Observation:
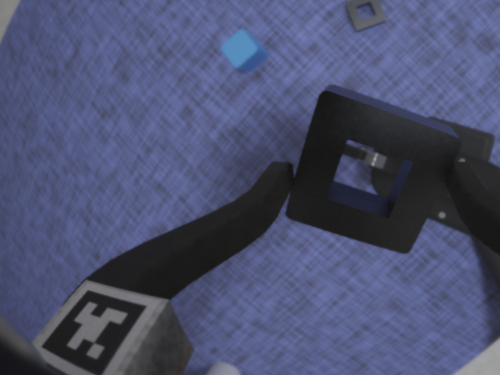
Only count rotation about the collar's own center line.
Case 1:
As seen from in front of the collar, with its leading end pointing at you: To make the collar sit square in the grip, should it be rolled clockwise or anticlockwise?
clockwise
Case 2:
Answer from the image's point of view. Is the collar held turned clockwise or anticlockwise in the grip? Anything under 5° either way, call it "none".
clockwise
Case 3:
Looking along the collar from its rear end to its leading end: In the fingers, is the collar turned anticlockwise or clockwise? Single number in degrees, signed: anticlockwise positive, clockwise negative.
-20
